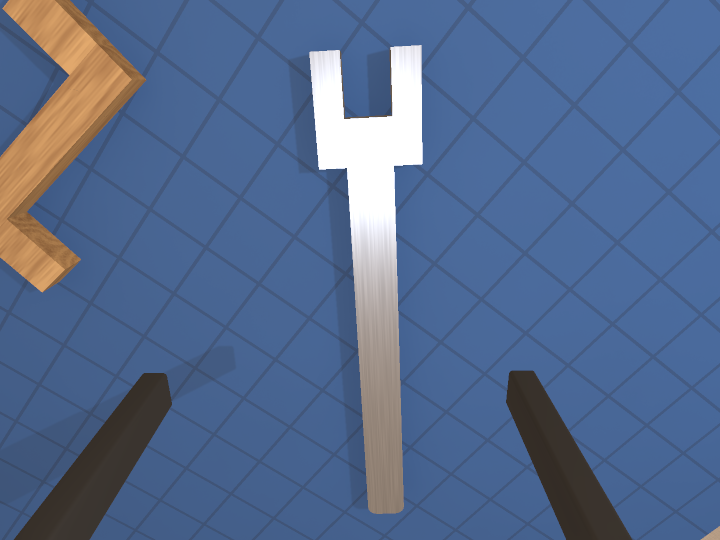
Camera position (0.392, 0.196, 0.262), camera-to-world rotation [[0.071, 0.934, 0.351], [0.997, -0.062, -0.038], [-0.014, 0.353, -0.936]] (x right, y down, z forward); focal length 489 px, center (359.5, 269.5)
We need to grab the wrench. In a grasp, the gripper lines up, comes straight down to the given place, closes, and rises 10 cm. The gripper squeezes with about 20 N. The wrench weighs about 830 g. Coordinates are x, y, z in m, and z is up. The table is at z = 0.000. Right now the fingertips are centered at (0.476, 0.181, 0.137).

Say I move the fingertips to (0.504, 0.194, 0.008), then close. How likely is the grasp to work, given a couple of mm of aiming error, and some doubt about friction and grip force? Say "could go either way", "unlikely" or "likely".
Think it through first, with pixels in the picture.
Open fingertips: (286, 298) and (466, 296)
Their height above the table: 0.008 m
Way in: clear.
The fingers overlap it by 0.006 m from their tips.
Width at the pads: 0.023 m
Once gripped, the pads press on it head-on.
Weight: about 830 g
Center of mass: (376, 296), 0.000 m horizontally from the middle of where it's gripped
The pads can hold that.
Answer: likely
